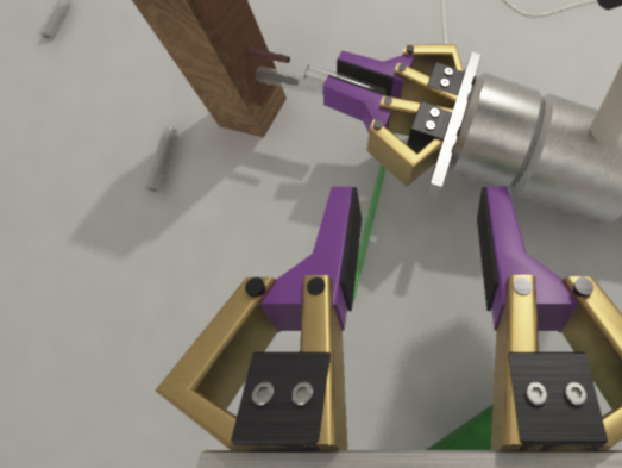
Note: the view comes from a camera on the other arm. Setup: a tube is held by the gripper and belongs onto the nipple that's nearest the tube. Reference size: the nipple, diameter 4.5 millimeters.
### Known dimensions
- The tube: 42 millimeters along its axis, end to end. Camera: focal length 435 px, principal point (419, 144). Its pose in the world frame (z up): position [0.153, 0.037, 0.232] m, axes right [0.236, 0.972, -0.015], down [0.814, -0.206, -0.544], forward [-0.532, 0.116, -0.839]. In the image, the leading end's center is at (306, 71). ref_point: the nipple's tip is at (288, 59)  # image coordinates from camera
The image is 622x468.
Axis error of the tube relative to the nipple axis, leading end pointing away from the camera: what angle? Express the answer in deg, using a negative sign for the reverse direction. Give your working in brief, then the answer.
If it were straight, the tube would be seen about 64° from end-on
It's seen about 80° from end-on
Its tail end leans 80 - 64 = 16° farther from the camera, so its leading end points closer to the camera
=> -16
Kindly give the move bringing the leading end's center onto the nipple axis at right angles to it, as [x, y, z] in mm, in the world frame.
[-3.0, 1.8, 1.7]
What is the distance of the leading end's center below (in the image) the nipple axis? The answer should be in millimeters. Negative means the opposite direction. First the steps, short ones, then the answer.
Leading end at (306, 71), nipple at (288, 59)
Gap along the axis ≈ 11.6 mm
Pushed straight on, it lands at (286, 66)
Its miss has a component of 7.3 px down in the image
Scale that way ≈ 1.9 px/mm
Offset = 7.3 / 1.9 = 3.8 mm
=> +3.8
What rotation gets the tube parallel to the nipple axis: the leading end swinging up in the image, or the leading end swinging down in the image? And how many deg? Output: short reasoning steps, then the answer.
Leading end at (306, 71)
10 mm back along its center line: (325, 77)
If it were straight, that would be at (324, 75)
The difference has a component of 2.2 px down in the image
At about 1.91 px/mm, that's 2.2 / 1.91 = 1.2 mm
Its tail end leans asin(1.2 / 10) = 7° that way, so its leading end points up in the image
=> 7° down
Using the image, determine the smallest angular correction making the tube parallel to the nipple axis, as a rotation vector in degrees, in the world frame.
[14, -8, -5]
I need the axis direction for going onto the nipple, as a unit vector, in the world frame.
[-0.50, -0.87, 0.00]
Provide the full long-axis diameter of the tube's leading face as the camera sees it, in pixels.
17
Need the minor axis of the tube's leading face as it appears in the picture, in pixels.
3
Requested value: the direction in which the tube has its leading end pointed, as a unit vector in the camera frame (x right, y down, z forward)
[-0.94, -0.31, -0.12]
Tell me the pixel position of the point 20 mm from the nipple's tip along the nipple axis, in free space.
(323, 67)
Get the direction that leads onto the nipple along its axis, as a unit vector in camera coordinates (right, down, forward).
[-0.96, -0.23, 0.16]
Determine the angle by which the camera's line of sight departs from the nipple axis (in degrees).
62
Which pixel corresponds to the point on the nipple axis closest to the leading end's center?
(308, 64)
